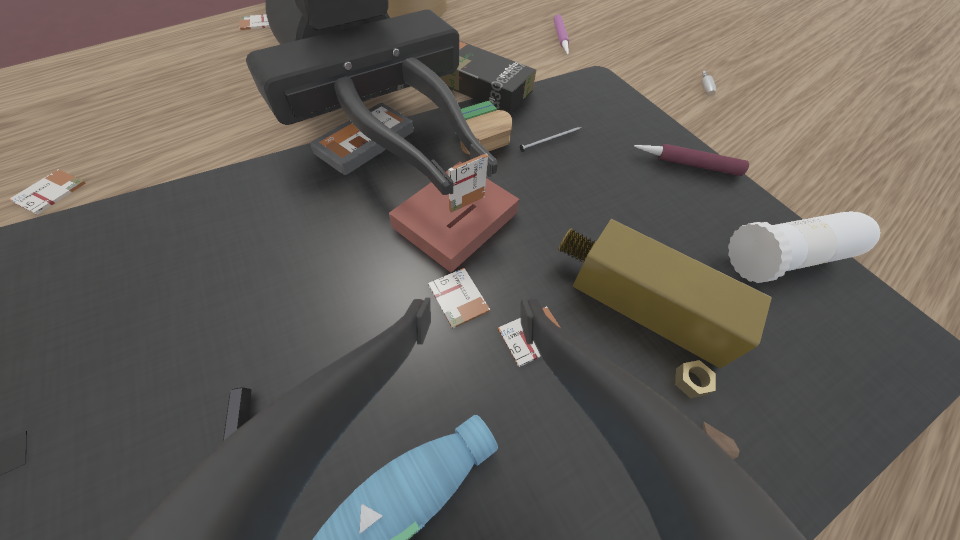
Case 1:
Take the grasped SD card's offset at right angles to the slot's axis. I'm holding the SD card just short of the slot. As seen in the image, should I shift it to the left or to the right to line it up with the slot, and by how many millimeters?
To the left, 3.0 mm
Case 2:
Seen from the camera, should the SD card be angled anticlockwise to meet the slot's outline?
Yes
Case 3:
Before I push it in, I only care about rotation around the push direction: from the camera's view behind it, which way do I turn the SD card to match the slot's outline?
Counterclockwise
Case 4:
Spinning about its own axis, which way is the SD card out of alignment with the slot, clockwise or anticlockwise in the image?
It's out clockwise.
